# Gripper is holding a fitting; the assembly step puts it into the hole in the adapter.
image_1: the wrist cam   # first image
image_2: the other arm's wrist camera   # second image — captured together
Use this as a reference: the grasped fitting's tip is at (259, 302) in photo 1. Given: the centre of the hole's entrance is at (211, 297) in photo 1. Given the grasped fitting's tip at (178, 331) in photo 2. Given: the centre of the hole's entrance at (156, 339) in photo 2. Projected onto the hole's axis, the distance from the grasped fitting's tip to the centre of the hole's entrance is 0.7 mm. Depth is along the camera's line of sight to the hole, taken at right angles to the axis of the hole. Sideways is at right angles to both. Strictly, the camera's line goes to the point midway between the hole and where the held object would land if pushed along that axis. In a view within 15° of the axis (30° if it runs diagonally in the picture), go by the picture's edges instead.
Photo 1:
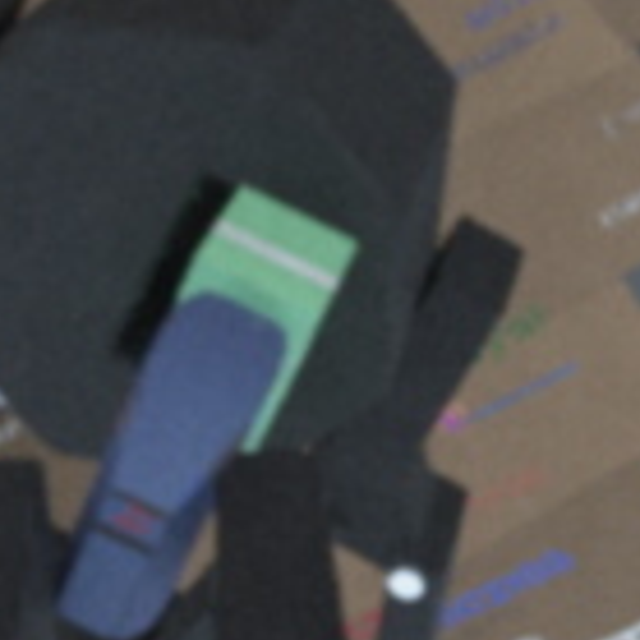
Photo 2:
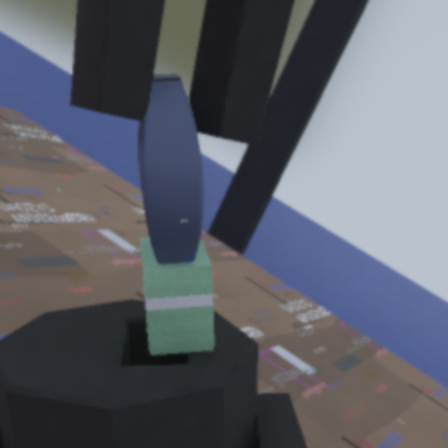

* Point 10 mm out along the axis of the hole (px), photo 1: (188, 338)
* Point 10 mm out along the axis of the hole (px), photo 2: (154, 298)
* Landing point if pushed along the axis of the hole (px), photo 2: (178, 334)
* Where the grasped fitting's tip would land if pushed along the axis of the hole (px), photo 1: (260, 299)

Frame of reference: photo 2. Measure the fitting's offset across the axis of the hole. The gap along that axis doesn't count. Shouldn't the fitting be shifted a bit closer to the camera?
Yes

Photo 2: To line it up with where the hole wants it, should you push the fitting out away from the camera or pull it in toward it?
Pull in

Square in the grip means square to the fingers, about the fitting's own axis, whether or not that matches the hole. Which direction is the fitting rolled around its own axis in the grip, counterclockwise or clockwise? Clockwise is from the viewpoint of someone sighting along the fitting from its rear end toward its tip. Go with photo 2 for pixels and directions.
Clockwise

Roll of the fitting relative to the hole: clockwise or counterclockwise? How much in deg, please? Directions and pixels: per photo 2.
4 degrees counterclockwise

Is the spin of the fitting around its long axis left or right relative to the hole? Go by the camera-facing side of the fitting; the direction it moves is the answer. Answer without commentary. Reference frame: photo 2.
Right

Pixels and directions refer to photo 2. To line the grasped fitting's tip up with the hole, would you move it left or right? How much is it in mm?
5.2 mm left

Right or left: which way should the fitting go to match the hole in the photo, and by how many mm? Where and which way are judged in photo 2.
Left, 5.2 mm

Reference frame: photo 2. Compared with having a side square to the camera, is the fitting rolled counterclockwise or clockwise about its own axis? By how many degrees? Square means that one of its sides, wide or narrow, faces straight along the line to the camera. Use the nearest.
3 degrees counterclockwise
